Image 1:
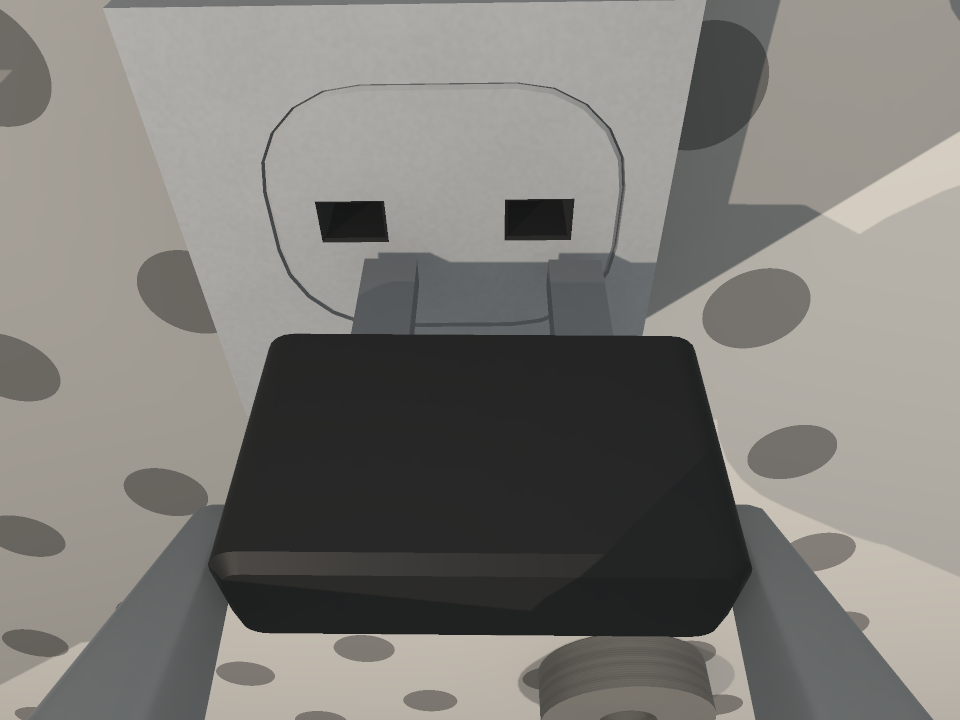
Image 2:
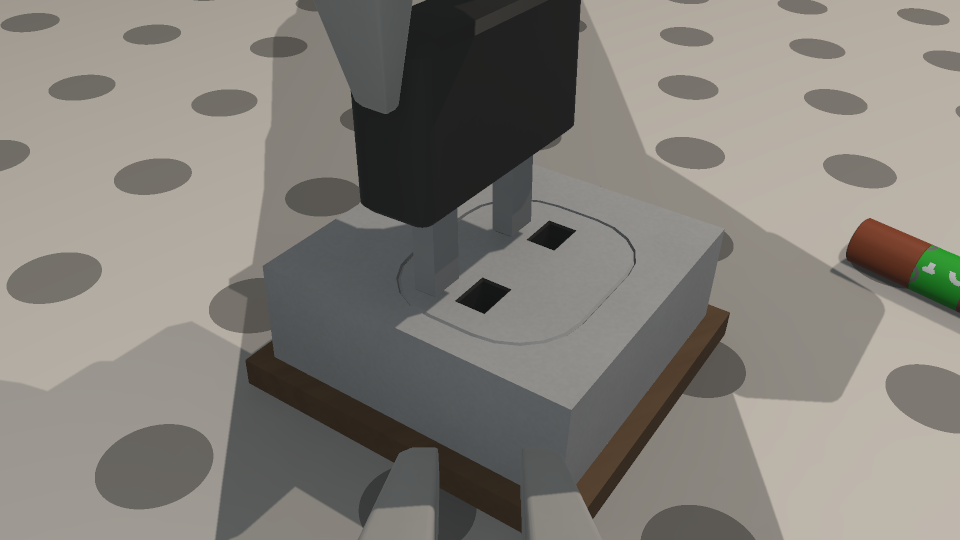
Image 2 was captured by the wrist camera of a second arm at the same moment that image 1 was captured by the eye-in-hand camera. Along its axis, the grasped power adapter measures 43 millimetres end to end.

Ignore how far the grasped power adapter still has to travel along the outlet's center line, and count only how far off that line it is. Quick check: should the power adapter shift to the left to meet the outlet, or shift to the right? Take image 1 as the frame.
It should shift to the left.

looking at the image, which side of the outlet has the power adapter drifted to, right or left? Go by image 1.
right

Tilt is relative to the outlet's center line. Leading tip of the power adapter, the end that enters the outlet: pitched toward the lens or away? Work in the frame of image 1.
Toward the lens

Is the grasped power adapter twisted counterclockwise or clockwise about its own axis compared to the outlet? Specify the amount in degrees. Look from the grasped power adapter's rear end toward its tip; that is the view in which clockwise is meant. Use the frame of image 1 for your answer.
1° clockwise

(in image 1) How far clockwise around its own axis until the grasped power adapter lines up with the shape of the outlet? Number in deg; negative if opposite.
-1

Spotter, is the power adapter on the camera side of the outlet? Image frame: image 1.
No

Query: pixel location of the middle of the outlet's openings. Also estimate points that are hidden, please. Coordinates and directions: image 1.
(445, 221)

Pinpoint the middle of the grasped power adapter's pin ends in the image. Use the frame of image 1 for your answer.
(482, 269)

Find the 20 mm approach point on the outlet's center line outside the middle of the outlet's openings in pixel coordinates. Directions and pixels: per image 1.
(438, 335)

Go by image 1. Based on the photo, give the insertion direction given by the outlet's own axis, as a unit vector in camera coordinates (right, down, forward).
[0.00, -0.70, 0.72]

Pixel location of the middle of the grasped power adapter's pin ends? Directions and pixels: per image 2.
(476, 255)

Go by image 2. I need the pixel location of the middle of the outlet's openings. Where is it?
(519, 263)

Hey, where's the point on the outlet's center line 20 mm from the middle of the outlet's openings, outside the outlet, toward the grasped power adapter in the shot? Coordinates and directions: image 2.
(526, 159)

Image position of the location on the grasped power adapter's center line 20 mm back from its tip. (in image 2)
(475, 146)

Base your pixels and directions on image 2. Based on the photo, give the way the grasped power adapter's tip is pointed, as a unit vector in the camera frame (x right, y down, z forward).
[0.01, 0.84, 0.55]

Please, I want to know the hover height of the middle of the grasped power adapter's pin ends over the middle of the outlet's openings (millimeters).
1.7

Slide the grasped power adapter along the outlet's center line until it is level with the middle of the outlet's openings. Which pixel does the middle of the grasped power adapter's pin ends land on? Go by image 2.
(476, 263)

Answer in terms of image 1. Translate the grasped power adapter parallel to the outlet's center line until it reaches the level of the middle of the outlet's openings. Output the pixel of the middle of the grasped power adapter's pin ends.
(482, 261)

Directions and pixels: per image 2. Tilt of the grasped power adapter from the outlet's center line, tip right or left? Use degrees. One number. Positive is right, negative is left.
2

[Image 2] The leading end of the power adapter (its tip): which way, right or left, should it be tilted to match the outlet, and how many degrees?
Left, 2°

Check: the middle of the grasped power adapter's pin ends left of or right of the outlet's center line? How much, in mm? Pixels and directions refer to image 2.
7.3 mm left
